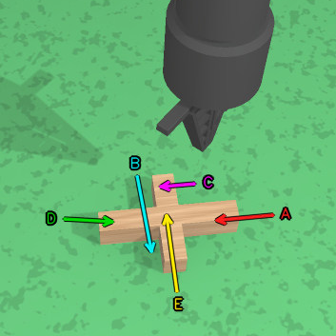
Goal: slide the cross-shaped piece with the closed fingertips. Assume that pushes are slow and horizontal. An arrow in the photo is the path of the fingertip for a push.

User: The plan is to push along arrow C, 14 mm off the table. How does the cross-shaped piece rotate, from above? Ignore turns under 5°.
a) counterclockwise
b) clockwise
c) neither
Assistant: a

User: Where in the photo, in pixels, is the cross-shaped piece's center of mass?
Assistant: (168, 222)

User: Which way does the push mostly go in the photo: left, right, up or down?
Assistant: left
